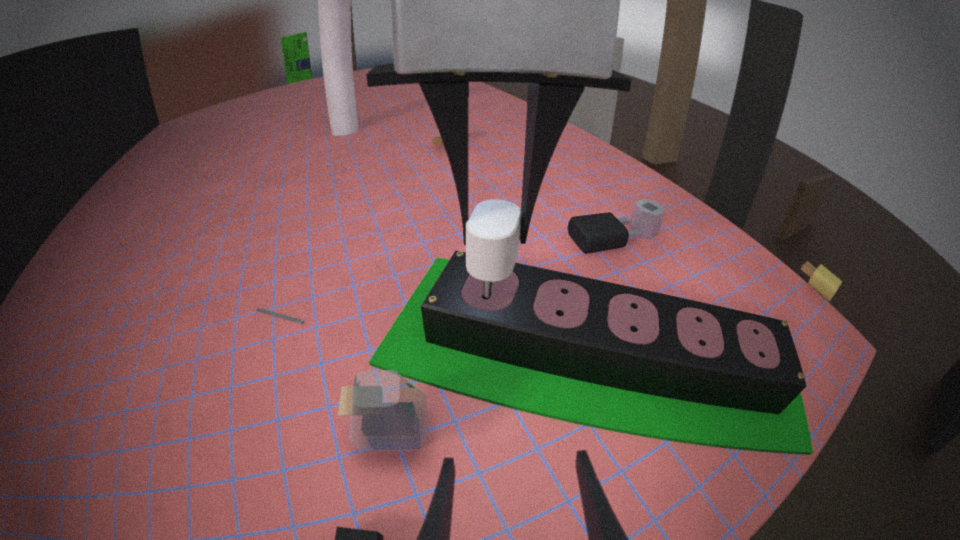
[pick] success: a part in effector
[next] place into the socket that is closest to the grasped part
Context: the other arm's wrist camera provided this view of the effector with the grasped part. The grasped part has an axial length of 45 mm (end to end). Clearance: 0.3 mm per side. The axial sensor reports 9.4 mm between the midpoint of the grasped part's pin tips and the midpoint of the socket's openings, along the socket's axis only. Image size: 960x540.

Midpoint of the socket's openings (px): (490, 286)
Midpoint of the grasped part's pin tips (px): (491, 283)
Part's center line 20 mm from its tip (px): (493, 256)
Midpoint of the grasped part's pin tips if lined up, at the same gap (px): (491, 274)
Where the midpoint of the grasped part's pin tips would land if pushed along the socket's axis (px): (491, 295)

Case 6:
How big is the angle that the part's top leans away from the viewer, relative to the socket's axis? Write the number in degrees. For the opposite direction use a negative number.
-1

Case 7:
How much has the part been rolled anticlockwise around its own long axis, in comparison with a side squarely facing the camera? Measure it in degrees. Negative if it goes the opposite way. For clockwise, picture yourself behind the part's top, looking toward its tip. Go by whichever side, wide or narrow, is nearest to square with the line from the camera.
-13

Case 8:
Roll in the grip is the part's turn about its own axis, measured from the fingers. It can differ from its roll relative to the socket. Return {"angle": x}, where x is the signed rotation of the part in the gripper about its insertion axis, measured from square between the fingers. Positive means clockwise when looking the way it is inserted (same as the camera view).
{"angle": 19}

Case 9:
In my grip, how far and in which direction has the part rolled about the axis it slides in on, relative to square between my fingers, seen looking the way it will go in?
19° clockwise

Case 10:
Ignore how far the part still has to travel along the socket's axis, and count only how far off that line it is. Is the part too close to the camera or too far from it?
Too close

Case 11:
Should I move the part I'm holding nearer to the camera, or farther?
I should move it farther.
